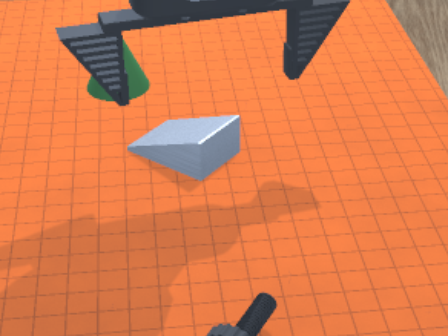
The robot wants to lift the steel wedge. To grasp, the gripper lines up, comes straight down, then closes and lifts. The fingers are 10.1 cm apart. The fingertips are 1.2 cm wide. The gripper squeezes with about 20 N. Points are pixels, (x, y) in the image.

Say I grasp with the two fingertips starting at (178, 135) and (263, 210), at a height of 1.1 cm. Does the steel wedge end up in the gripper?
No.
